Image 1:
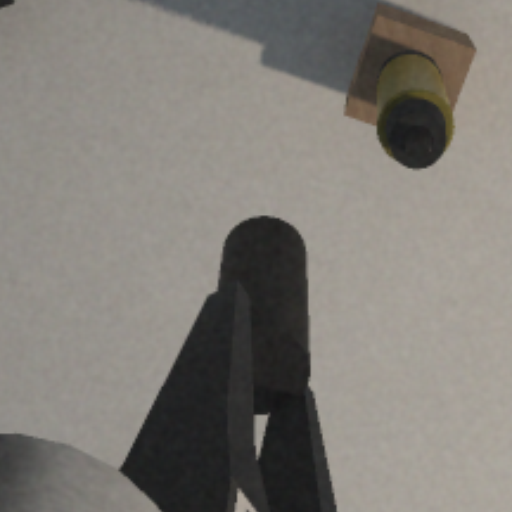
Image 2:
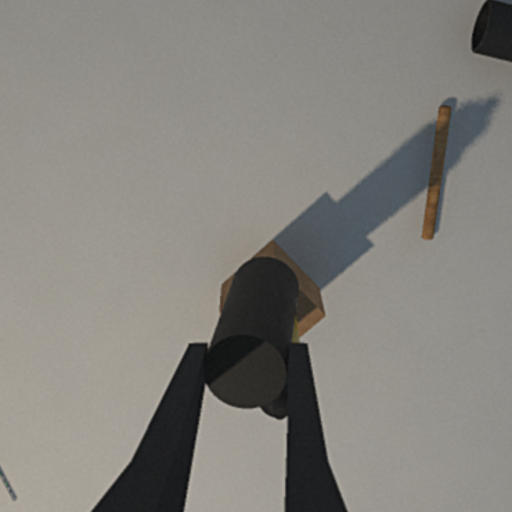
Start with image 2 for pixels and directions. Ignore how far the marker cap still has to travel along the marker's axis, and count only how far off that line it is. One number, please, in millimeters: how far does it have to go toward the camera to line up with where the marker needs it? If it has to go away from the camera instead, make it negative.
-38.5 mm
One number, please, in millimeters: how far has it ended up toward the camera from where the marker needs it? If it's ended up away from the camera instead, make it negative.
+38.5 mm
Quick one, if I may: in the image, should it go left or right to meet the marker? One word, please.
right
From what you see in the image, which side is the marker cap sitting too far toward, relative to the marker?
The left
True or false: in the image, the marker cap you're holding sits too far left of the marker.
True
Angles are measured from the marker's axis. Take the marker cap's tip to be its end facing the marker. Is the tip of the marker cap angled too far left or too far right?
Too far right
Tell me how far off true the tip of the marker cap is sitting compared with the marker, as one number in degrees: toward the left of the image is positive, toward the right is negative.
-7°
